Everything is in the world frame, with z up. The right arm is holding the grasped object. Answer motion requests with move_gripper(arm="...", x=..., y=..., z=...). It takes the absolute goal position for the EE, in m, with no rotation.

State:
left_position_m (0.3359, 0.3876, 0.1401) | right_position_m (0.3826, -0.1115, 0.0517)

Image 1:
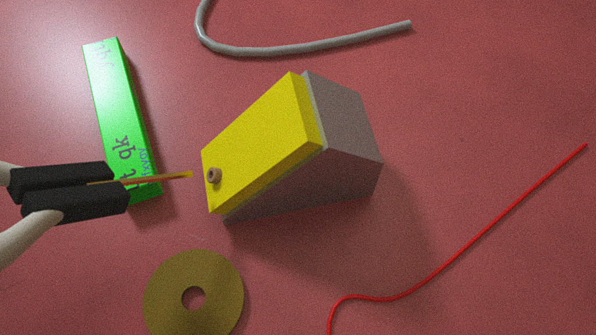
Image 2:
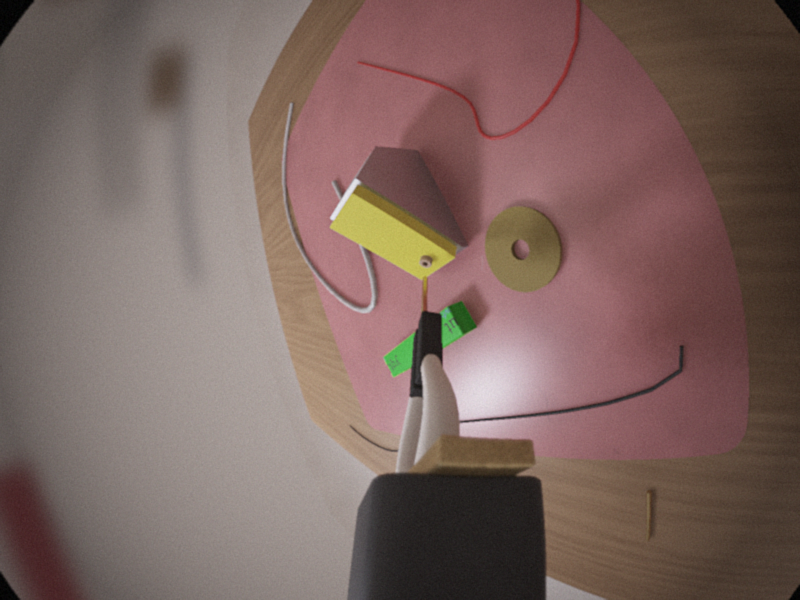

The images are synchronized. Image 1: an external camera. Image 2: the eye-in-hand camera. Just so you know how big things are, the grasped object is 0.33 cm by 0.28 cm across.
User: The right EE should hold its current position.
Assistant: move_gripper(arm="right", x=0.3826, y=-0.1115, z=0.0517)
